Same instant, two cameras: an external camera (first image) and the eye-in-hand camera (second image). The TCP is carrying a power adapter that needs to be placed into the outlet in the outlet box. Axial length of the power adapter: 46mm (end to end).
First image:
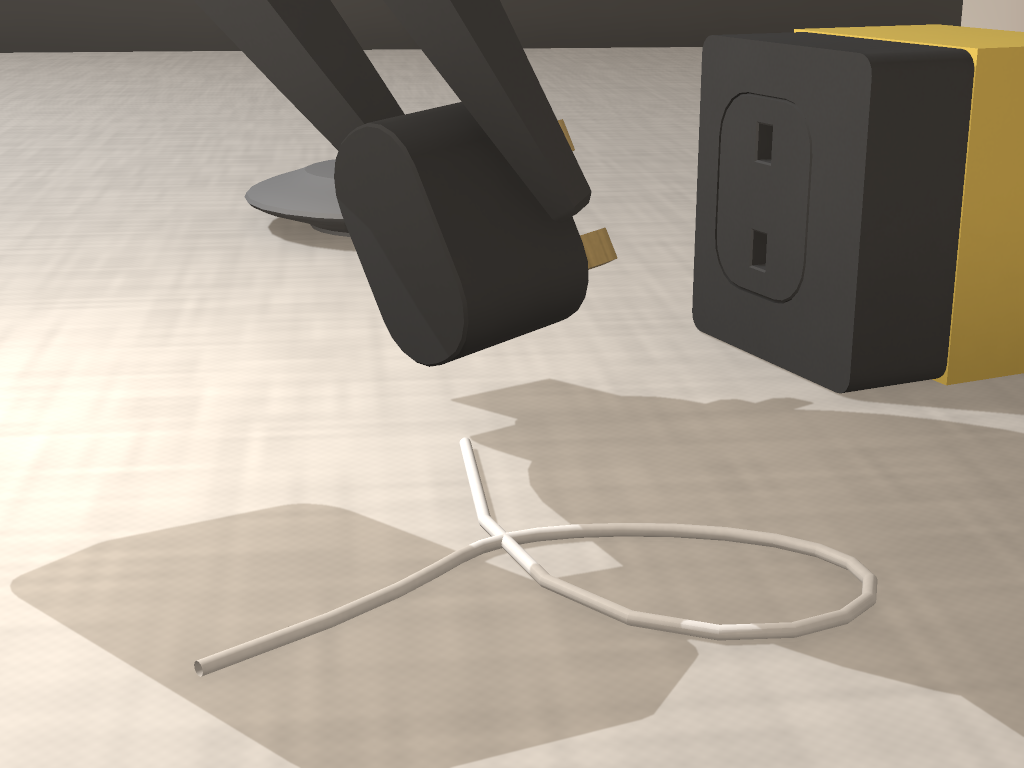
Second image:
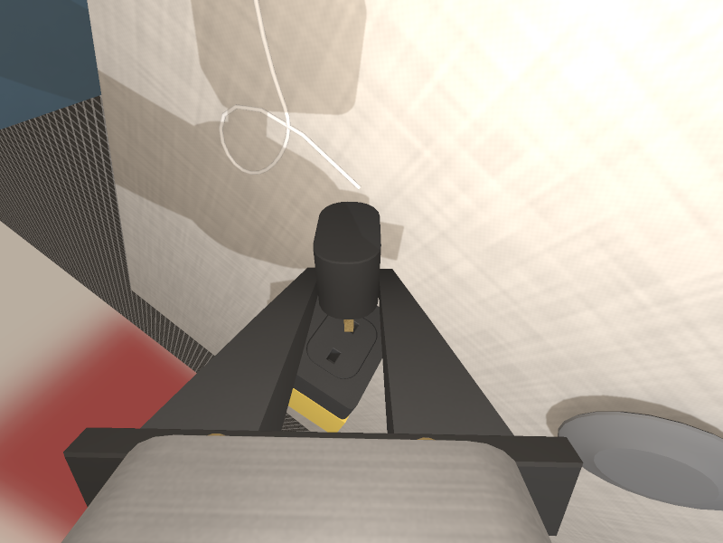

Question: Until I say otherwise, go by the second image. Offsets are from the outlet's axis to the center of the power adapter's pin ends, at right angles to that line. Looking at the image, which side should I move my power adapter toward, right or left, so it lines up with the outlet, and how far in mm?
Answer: Right, 3 mm
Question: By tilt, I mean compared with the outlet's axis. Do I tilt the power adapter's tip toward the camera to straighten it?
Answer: No.
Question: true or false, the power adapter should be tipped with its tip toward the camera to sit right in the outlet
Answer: false
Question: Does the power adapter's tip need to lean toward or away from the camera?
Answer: It needs to lean away from the camera.
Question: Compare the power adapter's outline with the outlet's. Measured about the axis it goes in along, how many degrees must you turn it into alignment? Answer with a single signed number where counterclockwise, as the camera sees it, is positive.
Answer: -26 degrees
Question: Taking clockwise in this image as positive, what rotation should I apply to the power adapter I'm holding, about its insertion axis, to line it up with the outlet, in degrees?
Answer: +26°
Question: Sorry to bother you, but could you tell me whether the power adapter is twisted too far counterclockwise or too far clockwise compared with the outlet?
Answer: Counterclockwise
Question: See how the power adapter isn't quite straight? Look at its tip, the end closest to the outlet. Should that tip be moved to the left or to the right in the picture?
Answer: Left
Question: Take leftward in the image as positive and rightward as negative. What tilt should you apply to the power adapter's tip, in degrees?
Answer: 16°
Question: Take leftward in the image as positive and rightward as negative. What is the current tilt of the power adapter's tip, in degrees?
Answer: -16°
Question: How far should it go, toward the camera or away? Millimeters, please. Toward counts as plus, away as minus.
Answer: -4 mm
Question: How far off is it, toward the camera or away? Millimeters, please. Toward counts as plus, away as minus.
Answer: +4 mm
